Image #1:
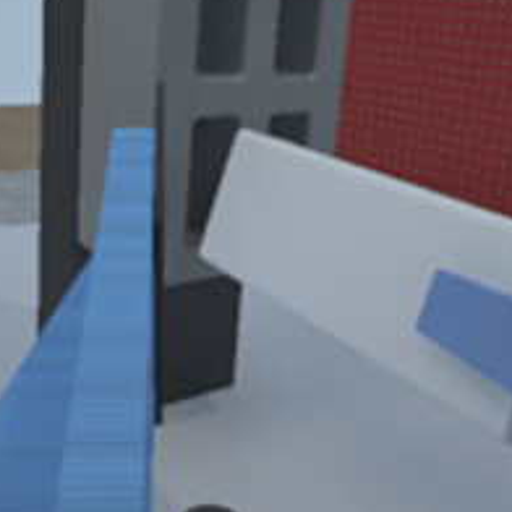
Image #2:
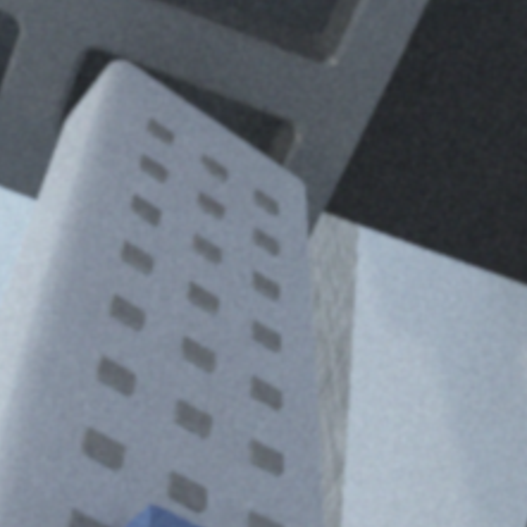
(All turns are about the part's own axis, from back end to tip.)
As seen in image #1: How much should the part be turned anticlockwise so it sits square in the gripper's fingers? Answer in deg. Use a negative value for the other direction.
0.0
